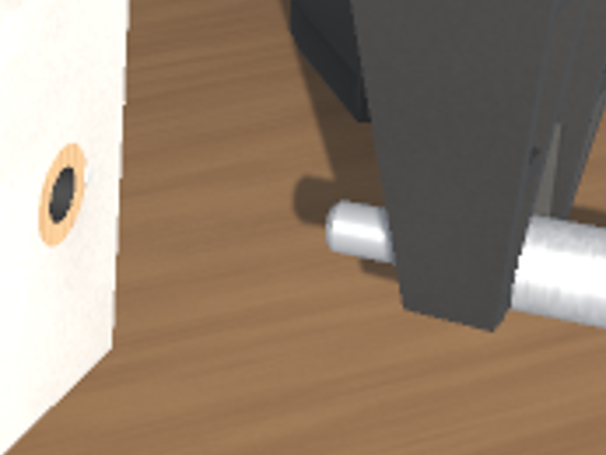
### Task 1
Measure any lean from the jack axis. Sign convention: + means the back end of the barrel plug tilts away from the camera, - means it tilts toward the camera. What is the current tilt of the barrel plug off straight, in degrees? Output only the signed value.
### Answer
+6

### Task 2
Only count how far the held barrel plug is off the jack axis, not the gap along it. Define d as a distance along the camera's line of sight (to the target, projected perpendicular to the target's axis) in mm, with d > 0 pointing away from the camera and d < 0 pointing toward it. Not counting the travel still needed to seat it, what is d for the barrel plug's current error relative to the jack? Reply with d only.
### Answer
8.4

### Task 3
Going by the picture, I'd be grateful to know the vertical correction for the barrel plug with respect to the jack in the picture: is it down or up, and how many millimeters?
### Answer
Down, 3.8 mm

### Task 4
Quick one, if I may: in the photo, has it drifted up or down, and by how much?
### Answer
Up, 3.8 mm

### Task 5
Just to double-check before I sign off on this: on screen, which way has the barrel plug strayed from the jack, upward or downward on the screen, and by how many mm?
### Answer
Upward, 3.8 mm

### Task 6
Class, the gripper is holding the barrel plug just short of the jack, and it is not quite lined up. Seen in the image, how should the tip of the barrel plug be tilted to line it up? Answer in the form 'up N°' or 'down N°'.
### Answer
up 3°
